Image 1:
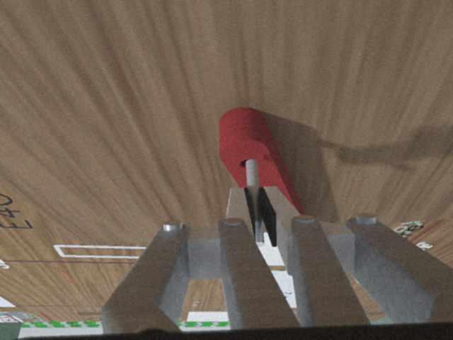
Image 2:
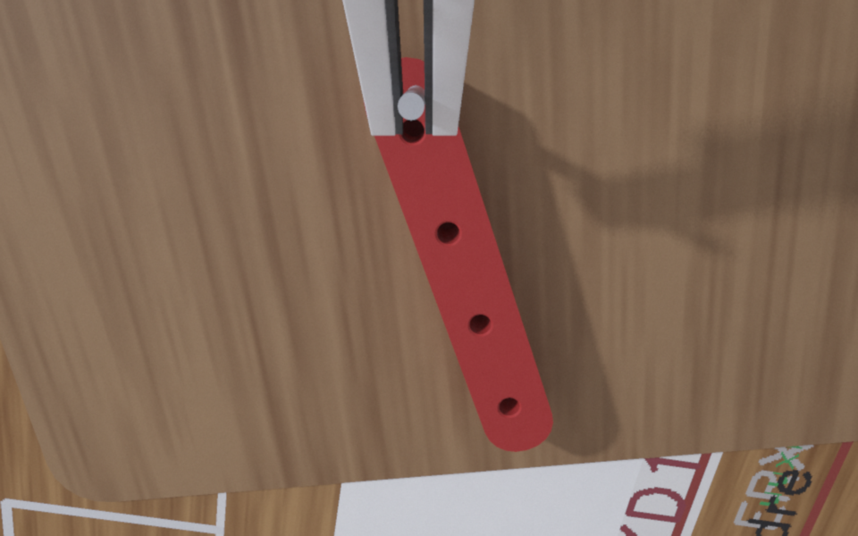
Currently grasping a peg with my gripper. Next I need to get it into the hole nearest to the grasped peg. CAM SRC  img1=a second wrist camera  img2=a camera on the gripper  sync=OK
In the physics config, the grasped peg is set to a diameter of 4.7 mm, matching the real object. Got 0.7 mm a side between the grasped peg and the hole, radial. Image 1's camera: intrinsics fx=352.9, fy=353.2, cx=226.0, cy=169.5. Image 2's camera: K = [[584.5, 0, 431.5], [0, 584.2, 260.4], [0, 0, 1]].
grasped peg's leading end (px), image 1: [251, 162]
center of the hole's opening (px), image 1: [247, 164]
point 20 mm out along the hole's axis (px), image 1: [250, 205]
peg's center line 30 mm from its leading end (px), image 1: [257, 230]
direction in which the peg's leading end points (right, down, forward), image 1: [-0.03, -0.83, 0.55]
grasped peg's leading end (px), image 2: [416, 95]
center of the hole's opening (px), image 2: [412, 131]
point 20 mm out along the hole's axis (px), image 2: [409, 141]
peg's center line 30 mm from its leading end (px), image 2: [411, 104]
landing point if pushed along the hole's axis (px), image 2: [416, 94]
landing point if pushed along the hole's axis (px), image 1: [250, 152]
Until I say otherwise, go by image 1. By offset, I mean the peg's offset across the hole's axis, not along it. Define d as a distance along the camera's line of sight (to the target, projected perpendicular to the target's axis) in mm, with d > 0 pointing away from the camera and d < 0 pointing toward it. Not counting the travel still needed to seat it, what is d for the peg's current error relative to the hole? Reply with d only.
-8.7
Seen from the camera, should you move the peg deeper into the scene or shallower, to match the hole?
Deeper
